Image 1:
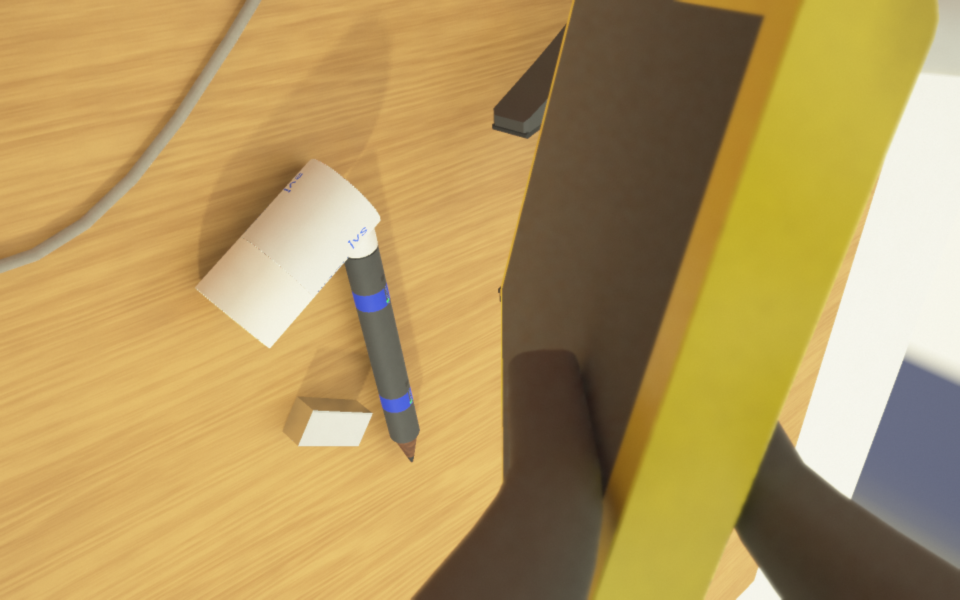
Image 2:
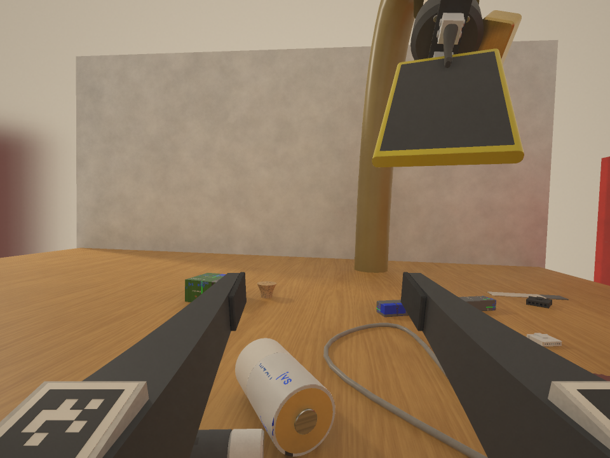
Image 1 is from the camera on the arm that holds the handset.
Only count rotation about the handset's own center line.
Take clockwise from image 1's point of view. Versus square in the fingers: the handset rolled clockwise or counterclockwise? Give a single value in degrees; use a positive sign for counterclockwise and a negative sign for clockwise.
-12
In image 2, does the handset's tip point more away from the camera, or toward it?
Toward
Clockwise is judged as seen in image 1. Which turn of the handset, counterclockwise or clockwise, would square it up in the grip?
Counterclockwise
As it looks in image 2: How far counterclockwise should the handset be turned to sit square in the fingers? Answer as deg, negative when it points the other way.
-12
